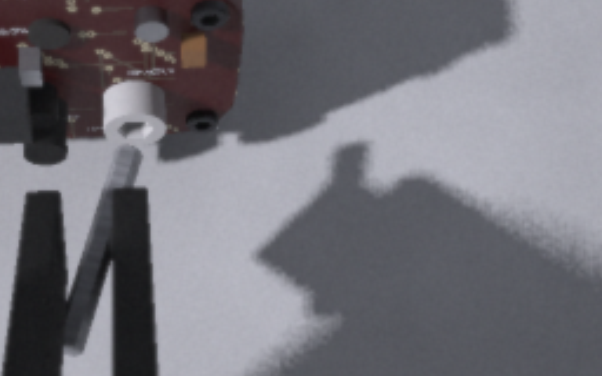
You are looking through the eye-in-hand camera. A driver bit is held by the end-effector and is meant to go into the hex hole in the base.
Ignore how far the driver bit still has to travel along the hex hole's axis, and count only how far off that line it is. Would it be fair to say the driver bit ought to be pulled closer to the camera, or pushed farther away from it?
pushed

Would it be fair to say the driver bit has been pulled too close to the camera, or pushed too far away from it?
pulled

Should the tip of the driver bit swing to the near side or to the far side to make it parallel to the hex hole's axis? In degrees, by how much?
2° to the near side

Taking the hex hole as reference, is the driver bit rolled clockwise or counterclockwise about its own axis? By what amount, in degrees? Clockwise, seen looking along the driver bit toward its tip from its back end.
Unclear from this view: somewhere between 33° clockwise and 6° counterclockwise. I'd look again from closer, or from another side.

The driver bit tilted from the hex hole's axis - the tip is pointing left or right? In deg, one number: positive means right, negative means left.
17

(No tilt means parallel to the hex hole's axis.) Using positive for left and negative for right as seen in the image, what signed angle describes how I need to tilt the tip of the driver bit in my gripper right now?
17°
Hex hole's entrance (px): (135, 130)
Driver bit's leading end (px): (129, 150)
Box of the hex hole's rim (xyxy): [120, 123, 149, 137]
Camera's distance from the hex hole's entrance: 17.5 cm
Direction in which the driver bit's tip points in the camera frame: [0.26, -0.86, 0.44]
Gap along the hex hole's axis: 9.5 mm
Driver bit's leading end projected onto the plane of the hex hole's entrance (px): (127, 96)
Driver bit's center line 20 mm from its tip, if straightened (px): (134, 275)
